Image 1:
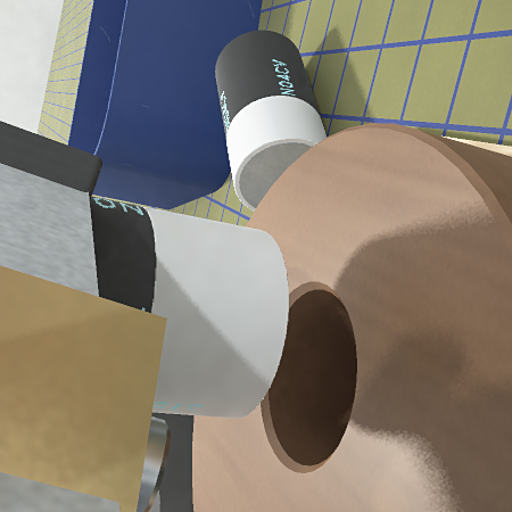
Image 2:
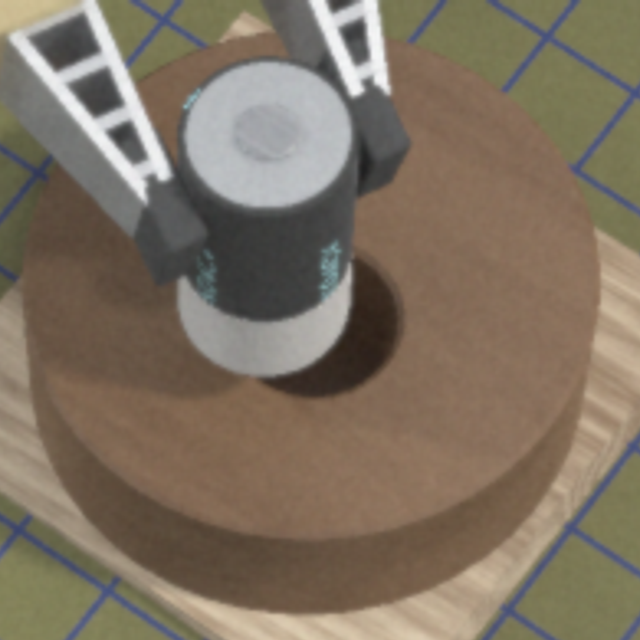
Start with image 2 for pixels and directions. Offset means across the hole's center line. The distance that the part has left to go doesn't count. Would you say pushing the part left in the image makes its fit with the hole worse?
Yes
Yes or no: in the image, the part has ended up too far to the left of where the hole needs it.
Yes
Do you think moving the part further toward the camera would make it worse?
Yes
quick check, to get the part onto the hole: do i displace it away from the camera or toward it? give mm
away from the camera, 4.5 mm
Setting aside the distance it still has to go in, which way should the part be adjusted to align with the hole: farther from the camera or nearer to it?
Farther
